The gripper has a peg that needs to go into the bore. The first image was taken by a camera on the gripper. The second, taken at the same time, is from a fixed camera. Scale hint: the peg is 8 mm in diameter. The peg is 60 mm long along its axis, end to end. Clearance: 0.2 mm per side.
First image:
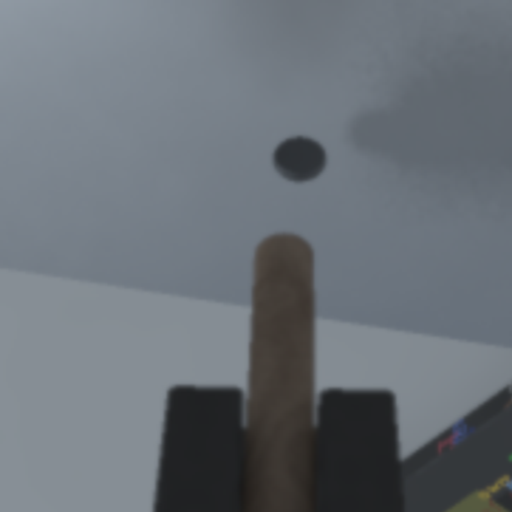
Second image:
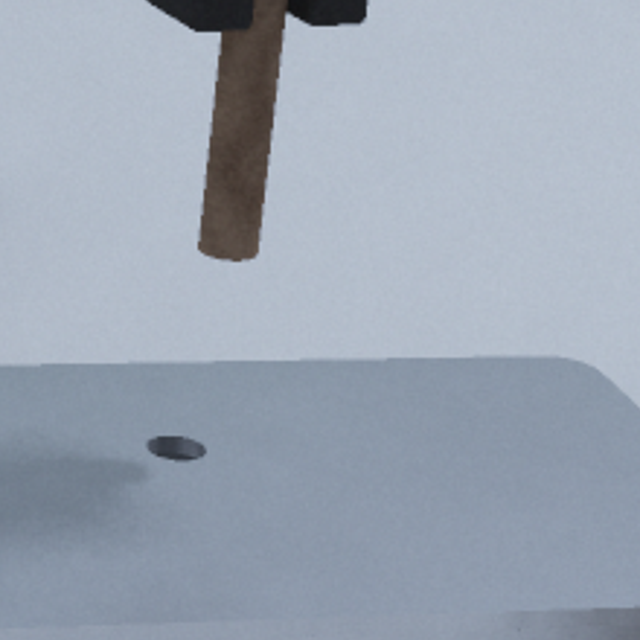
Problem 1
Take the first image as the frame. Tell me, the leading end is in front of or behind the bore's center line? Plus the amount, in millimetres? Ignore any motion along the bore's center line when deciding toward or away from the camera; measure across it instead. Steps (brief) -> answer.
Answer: The first image: leading end at (284, 257), bore at (299, 159)
The second image: leading end at (227, 250), bore at (176, 448)
Let g be the gap along the axis, d the offset away from the first image's camera, and s the offset to the right in the first image
s ≈ -2.0 mm
In the first image it looks 12.9 mm out along the axis: 0.54 g + 0.84 d + 0.01 s = 12.9
In the second image it looks 27.0 mm out along the axis: 0.92 g + 0.35 d - 0.2 s = 27.0
Solving: g = 30.5 mm, d = -4.2 mm
So: in front, 4.2 mm

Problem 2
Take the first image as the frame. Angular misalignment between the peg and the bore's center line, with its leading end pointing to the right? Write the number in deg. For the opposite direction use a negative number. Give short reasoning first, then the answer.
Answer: Leading end at (284, 257)
30 mm back along its center line: (281, 415)
If it were straight, that would be at (280, 415)
The difference has a component of 0.2 px to the right
At about 8.74 px/mm, that's 0.2 / 8.74 = 0.0 mm
Its tail end leans asin(0.0 / 30) = 0° that way
So: 0

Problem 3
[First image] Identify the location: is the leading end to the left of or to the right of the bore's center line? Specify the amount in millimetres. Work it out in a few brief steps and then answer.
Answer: Leading end at (284, 257), bore at (299, 159)
Gap along the axis ≈ 30.7 mm
Pushed straight in, it lands at (286, 134)
Its miss has a component of 13.2 px to the left
Scale that way ≈ 6.58 px/mm
Offset = 13.2 / 6.58 = 2.0 mm
So: left, 2.0 mm
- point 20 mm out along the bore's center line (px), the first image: (299, 236)
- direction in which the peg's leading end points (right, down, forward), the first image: [0.00, -0.59, 0.81]
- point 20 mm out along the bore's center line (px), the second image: (190, 313)
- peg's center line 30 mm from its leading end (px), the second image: (252, 34)
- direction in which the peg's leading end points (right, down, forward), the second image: [-0.06, 0.94, 0.35]
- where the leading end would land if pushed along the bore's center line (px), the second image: (204, 459)

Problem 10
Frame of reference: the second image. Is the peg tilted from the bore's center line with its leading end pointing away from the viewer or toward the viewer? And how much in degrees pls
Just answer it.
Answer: 0 degrees

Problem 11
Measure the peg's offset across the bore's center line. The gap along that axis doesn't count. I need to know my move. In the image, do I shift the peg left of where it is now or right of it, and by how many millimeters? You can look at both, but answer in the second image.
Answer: Left of it, 4.0 mm

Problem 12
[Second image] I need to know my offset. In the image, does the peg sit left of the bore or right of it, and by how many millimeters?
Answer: Right of it, 4.0 mm
